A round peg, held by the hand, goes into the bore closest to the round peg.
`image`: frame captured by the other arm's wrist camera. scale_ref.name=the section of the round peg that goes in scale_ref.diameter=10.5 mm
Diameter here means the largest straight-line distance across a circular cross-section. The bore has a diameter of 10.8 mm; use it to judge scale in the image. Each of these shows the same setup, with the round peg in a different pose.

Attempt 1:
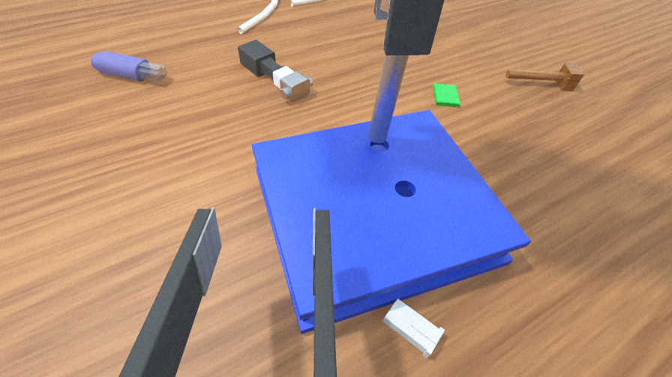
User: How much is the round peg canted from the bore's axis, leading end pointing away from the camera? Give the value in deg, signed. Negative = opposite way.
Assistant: -3

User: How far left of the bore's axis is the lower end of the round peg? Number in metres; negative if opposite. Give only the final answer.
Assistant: +0.002

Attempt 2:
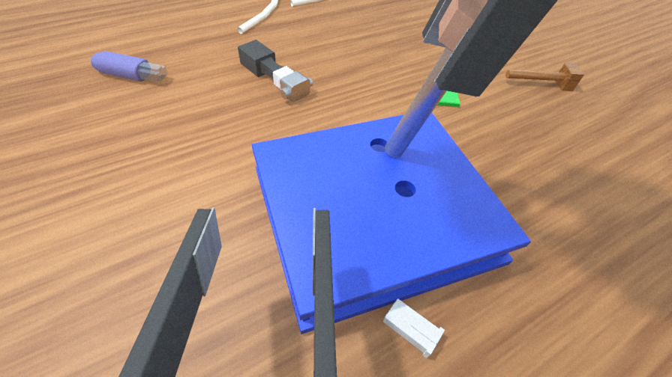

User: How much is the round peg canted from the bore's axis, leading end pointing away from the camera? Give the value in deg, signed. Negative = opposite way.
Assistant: +2

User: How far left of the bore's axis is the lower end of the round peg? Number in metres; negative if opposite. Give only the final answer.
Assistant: -0.008

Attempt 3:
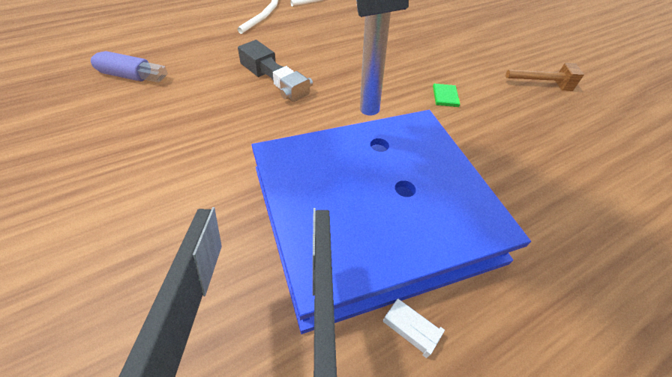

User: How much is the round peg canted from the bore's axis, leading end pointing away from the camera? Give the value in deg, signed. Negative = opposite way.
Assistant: +1

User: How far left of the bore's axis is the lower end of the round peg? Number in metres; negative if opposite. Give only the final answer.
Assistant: +0.009

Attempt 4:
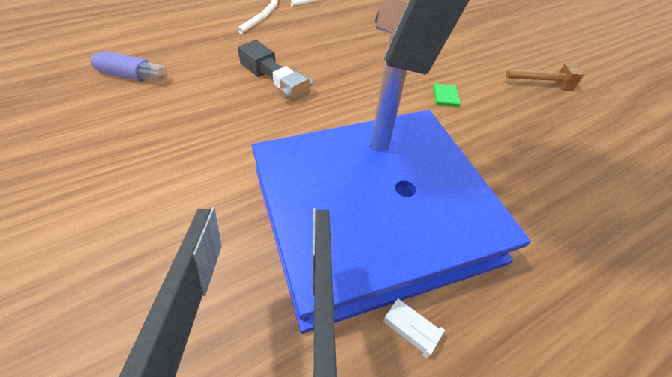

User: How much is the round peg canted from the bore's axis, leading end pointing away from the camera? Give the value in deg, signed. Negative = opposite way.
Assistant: 0

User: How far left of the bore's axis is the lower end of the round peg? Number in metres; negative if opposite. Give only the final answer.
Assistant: 0.000

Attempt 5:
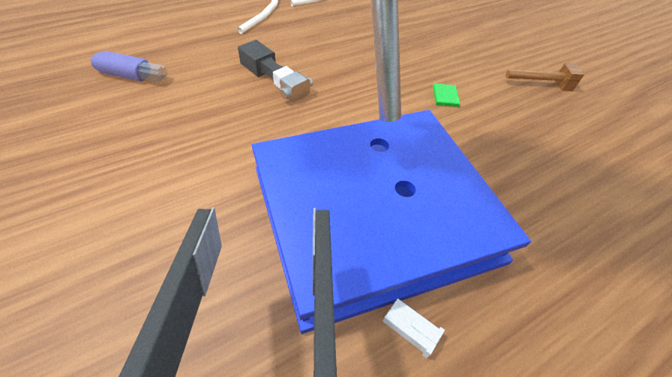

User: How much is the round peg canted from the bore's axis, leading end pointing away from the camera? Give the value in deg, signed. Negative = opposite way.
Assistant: -13

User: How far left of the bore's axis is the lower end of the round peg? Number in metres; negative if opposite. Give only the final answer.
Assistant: -0.002

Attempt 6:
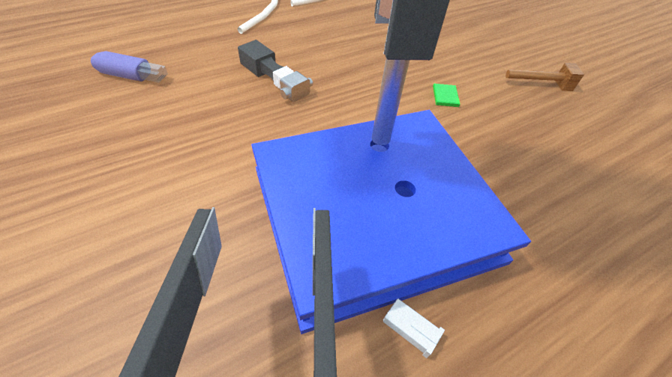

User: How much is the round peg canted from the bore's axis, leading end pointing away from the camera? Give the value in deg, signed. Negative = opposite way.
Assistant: 0

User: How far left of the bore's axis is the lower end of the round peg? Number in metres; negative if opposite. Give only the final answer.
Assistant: 0.000
